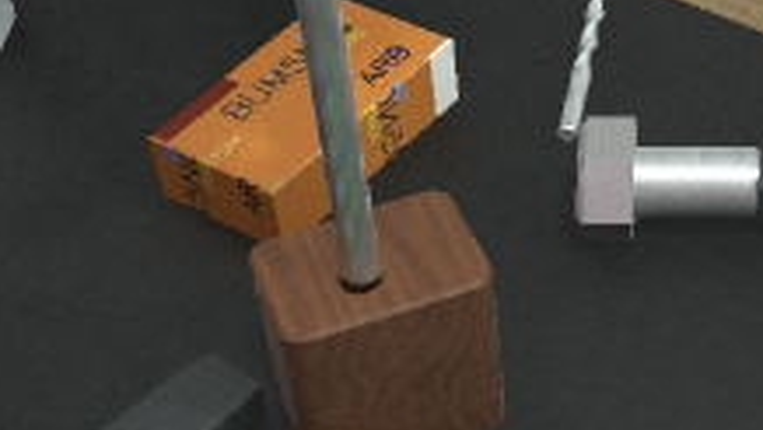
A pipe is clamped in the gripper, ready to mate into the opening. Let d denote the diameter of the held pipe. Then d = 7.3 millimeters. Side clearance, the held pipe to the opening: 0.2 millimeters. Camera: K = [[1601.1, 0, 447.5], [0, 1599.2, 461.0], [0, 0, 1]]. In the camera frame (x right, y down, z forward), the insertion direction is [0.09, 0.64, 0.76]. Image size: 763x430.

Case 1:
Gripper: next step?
Move the pipe 0.7 mm to the left. Then slide it straight in.
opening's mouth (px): (359, 277)
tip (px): (362, 271)
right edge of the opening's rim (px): (379, 274)
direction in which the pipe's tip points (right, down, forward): [0.08, 0.65, 0.75]
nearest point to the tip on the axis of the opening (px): (358, 271)
